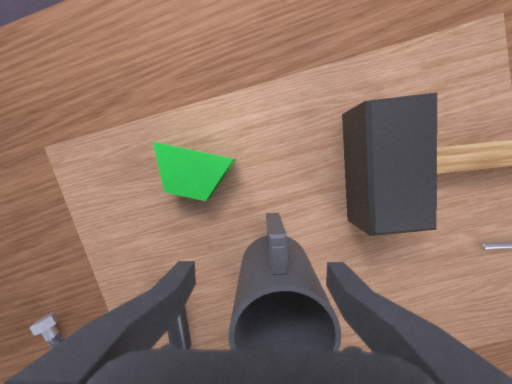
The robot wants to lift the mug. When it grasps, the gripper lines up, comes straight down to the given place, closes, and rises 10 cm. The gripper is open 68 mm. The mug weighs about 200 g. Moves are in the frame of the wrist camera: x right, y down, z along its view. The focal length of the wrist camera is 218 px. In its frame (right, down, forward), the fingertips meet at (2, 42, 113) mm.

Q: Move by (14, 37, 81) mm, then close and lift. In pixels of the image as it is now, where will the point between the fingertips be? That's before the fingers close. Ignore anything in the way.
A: (274, 281)

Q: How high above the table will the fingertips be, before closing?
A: 36 mm

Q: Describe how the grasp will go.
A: A finger hits the mug on the way in.
